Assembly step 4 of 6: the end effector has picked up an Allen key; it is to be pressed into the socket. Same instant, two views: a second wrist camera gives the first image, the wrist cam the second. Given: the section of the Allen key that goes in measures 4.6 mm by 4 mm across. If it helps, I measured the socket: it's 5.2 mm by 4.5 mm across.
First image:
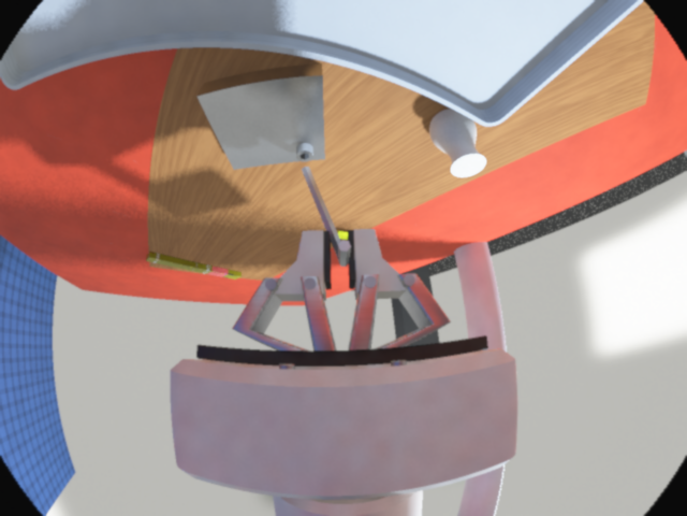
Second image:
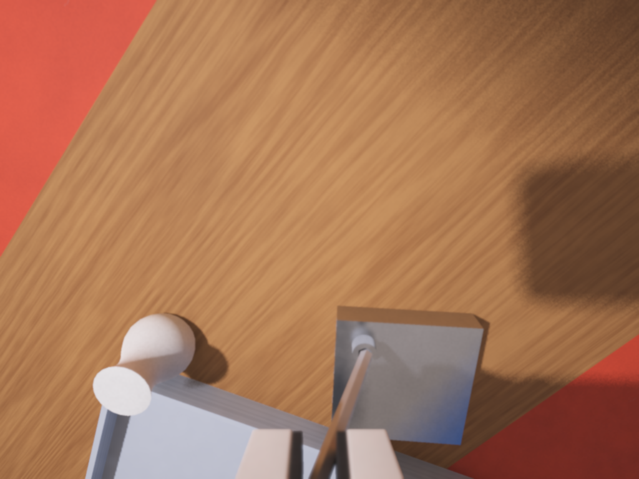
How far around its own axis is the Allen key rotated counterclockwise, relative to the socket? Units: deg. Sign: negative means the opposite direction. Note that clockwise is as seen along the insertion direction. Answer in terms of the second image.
2
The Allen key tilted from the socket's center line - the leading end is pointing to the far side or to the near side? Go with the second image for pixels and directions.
far side
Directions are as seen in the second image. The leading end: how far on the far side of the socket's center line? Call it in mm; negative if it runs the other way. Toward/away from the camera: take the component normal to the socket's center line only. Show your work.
The second image: leading end at (366, 354), socket at (364, 353)
The first image: leading end at (305, 168), socket at (304, 156)
Let g be the gap along the axis, d the offset away from the second image's camera, and s the offset to the right in the second image
s ≈ 0.6 mm
In the second image it looks 0.4 mm out along the axis: 0.58 g + 0.81 d = 0.4
In the first image it looks 6.4 mm out along the axis: 0.75 g - 0.64 d + 0.16 s = 6.4
Solving: g = 5.5 mm, d = -3.4 mm
Final answer: -3.4
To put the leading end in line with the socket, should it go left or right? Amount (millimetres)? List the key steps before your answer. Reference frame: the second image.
Leading end at (366, 354), socket at (364, 353)
Gap along the axis ≈ 5.4 mm
Pushed straight in, it lands at (365, 345)
Its miss has a component of 1.6 px right
Scale that way ≈ 2.81 px/mm
Offset = 1.6 / 2.81 = 0.6 mm
Final answer: 0.6 mm left
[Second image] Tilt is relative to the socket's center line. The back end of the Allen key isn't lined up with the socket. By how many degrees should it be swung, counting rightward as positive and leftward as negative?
+16°
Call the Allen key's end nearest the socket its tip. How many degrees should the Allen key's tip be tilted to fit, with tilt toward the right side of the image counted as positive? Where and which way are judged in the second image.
-16°
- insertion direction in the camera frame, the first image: [-0.09, -0.95, 0.30]
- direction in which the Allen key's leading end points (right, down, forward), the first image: [-0.37, -0.89, 0.27]
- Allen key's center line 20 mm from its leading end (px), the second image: (351, 394)
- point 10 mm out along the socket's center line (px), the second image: (366, 372)
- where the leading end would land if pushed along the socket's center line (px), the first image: (305, 160)
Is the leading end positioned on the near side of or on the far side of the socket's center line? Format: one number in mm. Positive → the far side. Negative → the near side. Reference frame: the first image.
3.5
